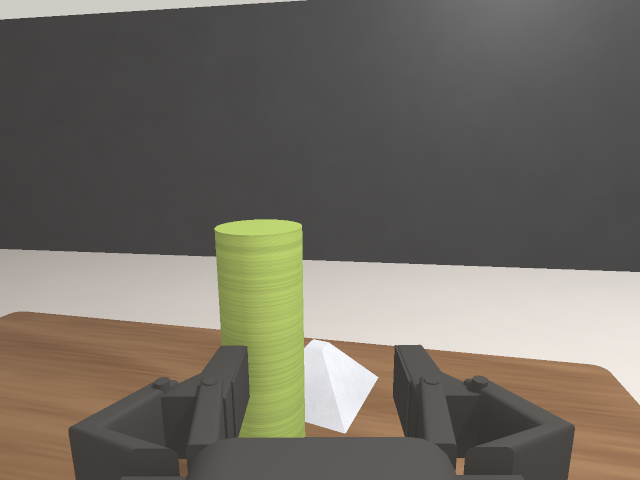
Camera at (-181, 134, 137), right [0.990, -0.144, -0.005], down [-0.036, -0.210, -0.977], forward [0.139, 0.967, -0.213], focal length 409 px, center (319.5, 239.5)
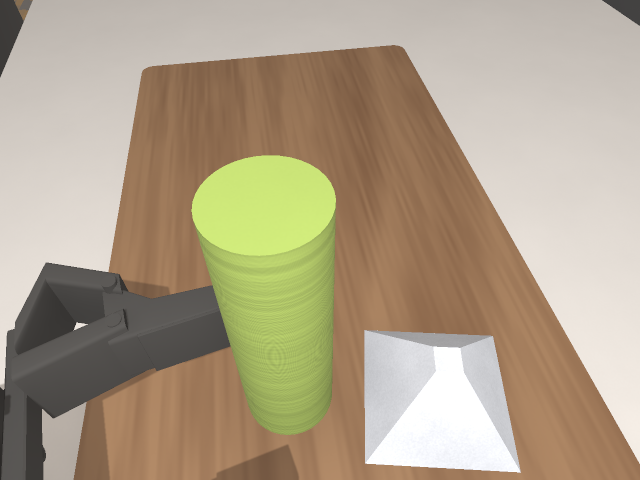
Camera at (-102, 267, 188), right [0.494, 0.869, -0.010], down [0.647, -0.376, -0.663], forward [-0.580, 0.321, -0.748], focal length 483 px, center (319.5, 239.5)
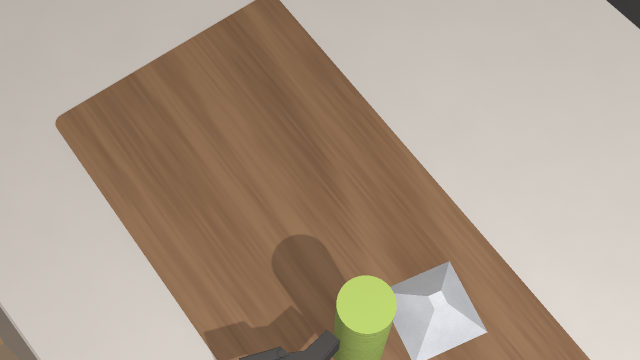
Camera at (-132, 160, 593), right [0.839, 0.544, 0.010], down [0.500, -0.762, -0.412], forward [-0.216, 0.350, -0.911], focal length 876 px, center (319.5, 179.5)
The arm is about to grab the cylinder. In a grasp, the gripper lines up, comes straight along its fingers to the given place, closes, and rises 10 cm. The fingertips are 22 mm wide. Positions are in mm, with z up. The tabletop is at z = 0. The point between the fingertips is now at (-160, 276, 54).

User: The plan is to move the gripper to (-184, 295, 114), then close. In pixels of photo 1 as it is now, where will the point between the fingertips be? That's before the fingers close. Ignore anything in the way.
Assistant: (254, 210)

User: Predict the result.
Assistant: It's held firmly, and lifts cleanly.

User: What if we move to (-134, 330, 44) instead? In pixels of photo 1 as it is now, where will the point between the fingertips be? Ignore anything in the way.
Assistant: (354, 330)
